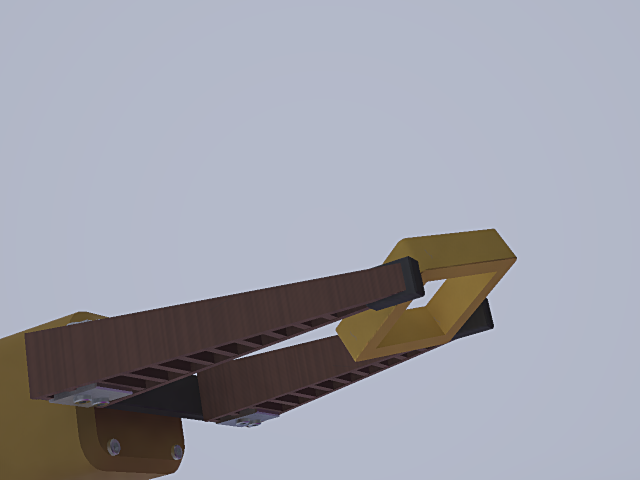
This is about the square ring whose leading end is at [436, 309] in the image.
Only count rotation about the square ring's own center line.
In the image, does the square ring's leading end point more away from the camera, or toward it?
Toward

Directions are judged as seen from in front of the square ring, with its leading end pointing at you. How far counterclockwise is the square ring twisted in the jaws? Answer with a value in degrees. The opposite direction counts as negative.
27

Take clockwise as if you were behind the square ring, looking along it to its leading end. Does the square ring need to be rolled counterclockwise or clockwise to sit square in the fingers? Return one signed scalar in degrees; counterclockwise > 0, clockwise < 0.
27

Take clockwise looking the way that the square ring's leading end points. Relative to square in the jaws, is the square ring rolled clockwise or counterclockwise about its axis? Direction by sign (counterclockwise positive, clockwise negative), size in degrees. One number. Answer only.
-27

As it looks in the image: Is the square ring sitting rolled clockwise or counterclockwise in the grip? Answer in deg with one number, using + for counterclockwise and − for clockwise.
27
